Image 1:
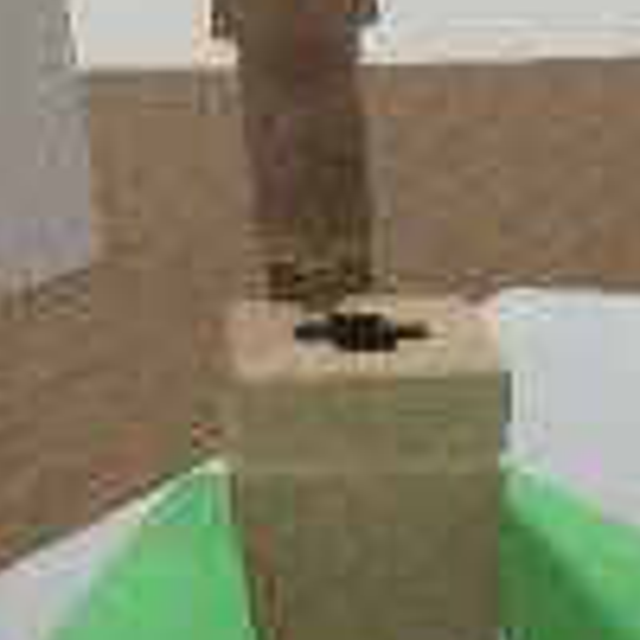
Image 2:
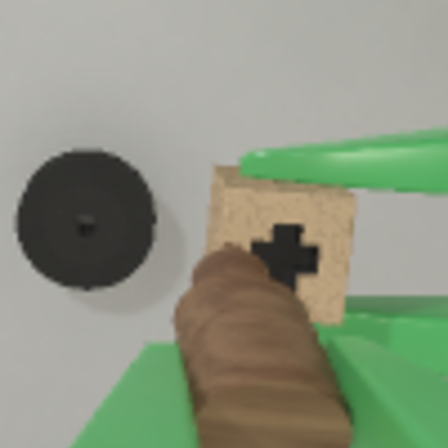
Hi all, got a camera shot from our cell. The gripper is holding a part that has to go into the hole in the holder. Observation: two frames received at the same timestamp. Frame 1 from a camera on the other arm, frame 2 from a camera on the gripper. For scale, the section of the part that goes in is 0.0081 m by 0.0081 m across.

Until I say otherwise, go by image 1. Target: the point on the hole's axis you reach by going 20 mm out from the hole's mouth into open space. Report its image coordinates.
(365, 66)
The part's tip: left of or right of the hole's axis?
Left
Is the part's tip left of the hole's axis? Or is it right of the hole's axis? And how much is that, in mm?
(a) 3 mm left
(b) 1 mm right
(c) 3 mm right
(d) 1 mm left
a
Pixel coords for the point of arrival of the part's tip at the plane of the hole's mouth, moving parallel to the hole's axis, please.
(322, 303)
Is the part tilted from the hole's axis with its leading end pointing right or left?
Right
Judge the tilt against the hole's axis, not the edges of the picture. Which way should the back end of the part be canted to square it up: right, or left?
It should be canted right.
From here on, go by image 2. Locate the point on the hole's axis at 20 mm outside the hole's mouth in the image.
(304, 288)
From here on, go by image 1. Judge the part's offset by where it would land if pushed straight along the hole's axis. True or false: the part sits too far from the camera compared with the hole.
True
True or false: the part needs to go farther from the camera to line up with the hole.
False
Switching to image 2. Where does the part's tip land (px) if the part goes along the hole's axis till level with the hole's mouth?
(227, 268)
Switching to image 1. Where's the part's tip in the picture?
(322, 295)
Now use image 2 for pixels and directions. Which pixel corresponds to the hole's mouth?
(284, 257)
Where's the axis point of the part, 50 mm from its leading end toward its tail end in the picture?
(268, 419)
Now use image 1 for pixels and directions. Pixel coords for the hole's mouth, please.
(360, 332)
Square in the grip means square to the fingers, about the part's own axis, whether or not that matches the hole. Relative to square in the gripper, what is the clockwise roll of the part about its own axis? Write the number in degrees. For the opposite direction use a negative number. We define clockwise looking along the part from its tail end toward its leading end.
10.4
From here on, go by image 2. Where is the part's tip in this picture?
(227, 269)
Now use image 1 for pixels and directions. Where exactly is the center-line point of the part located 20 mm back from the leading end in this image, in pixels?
(297, 46)
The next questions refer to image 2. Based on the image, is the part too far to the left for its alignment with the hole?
Yes
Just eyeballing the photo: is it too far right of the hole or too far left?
It's too far left.
